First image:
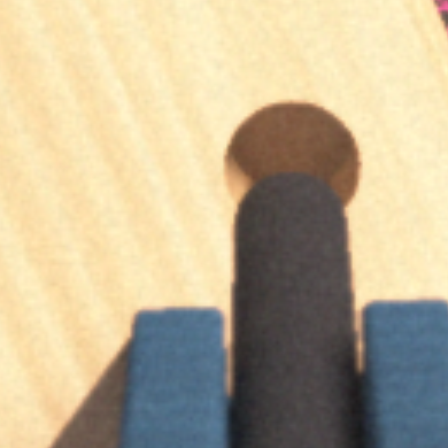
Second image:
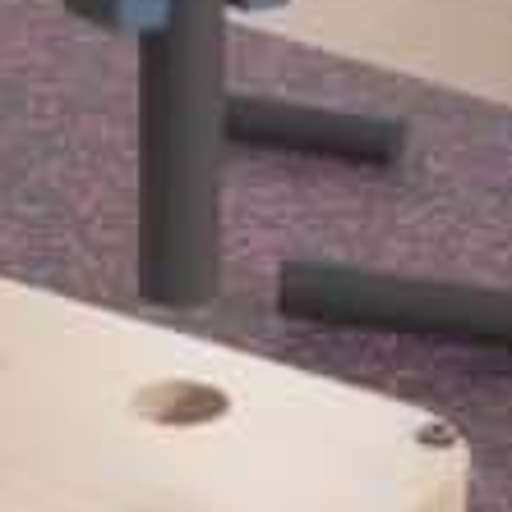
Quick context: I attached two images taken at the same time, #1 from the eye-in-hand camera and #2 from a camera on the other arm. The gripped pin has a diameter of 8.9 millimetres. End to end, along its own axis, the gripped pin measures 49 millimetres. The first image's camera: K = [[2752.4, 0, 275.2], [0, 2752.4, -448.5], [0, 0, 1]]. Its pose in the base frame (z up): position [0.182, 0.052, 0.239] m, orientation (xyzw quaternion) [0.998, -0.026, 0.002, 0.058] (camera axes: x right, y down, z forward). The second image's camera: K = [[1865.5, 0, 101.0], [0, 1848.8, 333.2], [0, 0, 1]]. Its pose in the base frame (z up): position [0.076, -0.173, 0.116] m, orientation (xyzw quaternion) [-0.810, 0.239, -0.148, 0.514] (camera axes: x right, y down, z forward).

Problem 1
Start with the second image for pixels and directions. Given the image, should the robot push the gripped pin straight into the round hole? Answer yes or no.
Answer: Yes. It's lined up and straight, so push it straight in.
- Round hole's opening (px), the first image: (292, 167)
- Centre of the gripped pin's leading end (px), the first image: (290, 227)
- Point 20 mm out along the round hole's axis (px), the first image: (295, 257)
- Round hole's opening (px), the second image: (179, 402)
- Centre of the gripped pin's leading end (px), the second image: (178, 291)
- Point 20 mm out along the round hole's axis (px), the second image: (182, 235)
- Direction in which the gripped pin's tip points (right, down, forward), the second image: [0.01, 0.90, 0.43]
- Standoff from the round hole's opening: 14 mm
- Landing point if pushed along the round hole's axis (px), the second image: (177, 403)
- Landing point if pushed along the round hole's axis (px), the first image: (288, 167)
